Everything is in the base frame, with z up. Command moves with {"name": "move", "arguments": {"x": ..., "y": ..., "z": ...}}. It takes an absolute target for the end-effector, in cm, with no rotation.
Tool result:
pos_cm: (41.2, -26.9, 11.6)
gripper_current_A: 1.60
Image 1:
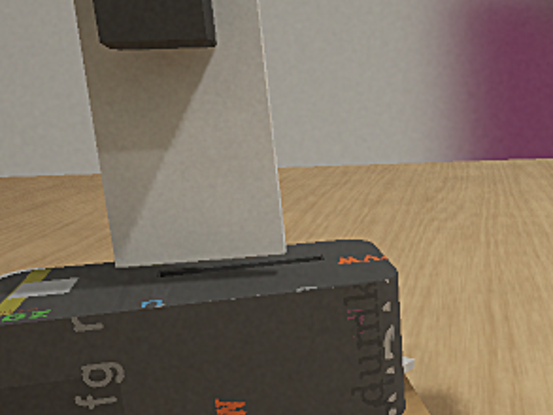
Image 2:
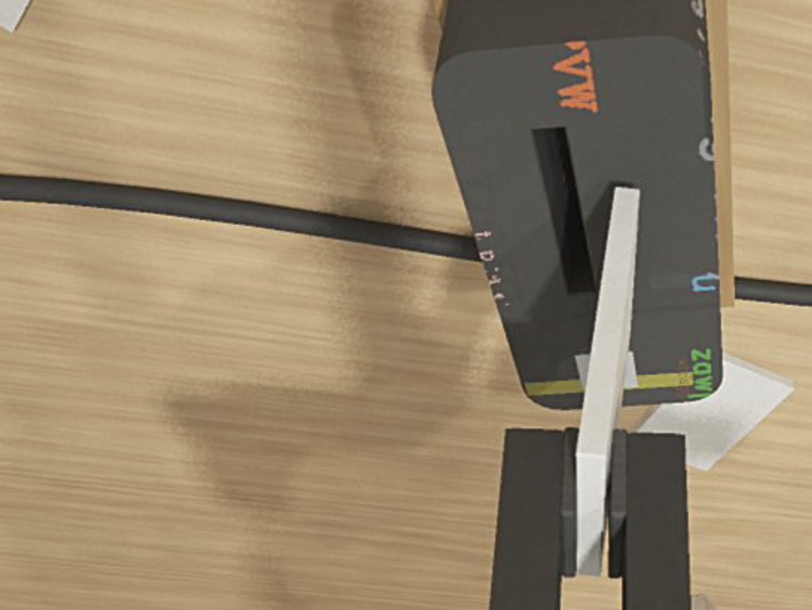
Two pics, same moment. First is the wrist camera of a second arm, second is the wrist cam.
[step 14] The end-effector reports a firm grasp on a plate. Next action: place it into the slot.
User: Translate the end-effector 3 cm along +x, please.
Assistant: {"name": "move", "arguments": {"x": 44.2, "y": -26.9, "z": 11.6}}
